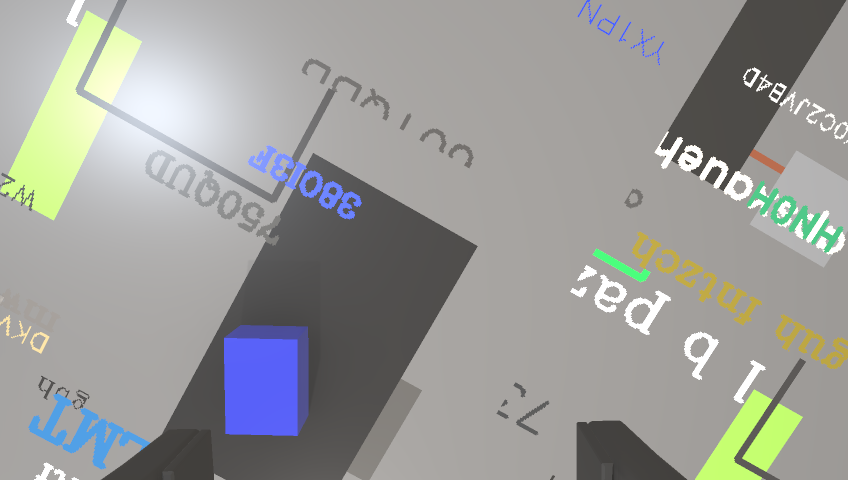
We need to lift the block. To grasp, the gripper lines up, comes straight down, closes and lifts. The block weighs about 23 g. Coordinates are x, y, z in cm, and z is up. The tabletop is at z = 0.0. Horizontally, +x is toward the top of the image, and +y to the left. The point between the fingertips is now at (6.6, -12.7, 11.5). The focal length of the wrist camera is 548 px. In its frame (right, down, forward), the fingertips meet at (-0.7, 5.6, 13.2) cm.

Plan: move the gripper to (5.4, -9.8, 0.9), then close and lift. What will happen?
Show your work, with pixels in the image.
Open fingertips: (242, 372) and (441, 367)
Their height above the table: 0.9 cm
Way in: a finger hits the block at (230, 406).
Answer: A finger hits the block on the way in.
